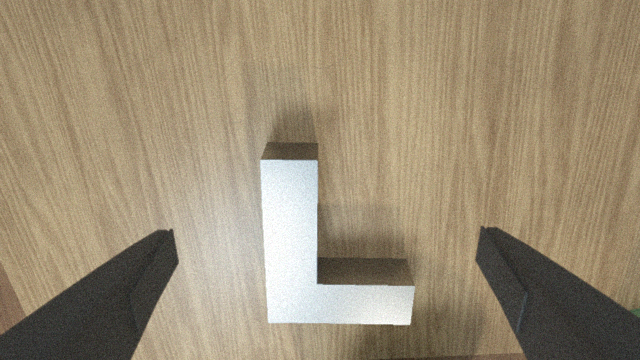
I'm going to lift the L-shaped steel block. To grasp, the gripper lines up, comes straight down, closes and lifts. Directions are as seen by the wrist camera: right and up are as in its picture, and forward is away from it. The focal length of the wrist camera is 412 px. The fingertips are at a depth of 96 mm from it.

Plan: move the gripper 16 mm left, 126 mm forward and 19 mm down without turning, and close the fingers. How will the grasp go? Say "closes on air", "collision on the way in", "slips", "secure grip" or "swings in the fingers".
secure grip

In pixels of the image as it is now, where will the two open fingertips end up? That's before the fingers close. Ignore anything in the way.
(228, 244) and (358, 243)

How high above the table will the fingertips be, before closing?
14 mm

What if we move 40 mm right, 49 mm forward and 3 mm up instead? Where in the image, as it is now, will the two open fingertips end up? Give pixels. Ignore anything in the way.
(337, 214) and (538, 212)
